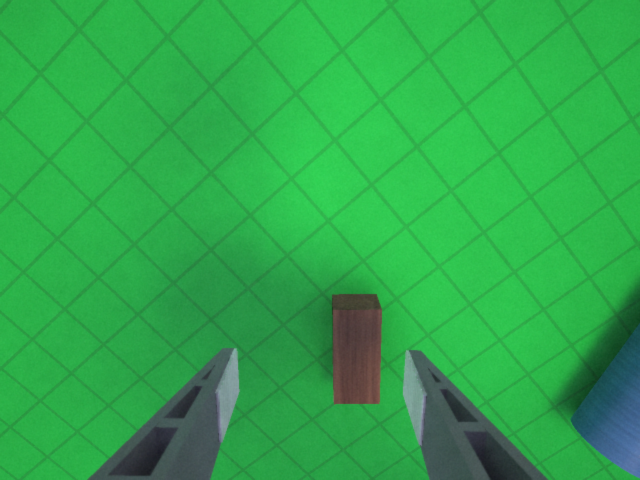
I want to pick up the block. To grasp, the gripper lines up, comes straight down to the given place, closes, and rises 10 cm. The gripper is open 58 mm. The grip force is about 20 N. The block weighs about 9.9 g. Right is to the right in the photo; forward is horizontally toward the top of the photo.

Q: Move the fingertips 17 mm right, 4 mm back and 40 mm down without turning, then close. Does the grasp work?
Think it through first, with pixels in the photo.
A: Open fingertips: [294, 327] and [422, 328]
Their height above the table: 8 mm
Way in: clear.
The fingers overlap it by 9 mm from their tips.
Width at the pads: 20 mm
Once gripped, the pads press on it head-on.
Weight: about 9.9 g
Center of mass: [355, 348], 10 mm horizontally from the middle of where it's gripped
The pads can hold that.
Answer: Yes.

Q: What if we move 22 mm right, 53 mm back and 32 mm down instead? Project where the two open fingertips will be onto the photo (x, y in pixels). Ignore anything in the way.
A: [307, 429] and [431, 431]

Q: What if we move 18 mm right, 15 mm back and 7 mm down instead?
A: [291, 394] and [446, 396]

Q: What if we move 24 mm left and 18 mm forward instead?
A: [165, 324] and [335, 326]

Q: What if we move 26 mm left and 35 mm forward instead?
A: [152, 274] and [329, 276]
